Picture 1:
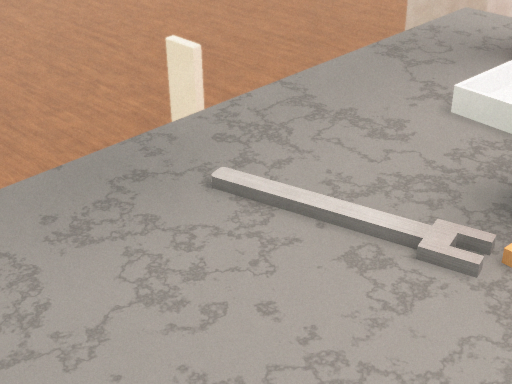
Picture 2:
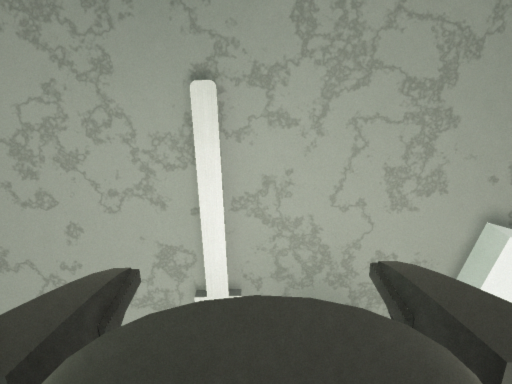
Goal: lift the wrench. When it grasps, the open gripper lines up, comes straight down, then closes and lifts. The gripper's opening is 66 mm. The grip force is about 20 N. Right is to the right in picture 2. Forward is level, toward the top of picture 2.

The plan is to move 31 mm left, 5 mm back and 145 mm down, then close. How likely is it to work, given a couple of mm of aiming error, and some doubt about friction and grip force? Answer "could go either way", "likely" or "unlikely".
could go either way

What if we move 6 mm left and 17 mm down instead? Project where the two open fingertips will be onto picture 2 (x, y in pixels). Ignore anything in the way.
[137, 247] and [335, 242]

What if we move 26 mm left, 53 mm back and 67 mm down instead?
[140, 292] and [267, 289]
